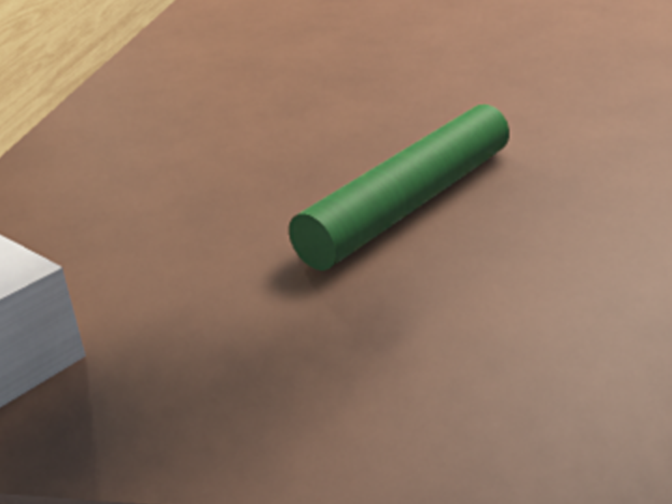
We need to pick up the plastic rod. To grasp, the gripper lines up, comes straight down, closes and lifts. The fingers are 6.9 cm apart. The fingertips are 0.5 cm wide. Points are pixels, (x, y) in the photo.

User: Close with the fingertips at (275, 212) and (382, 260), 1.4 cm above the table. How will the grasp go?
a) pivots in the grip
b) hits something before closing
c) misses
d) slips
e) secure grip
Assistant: e
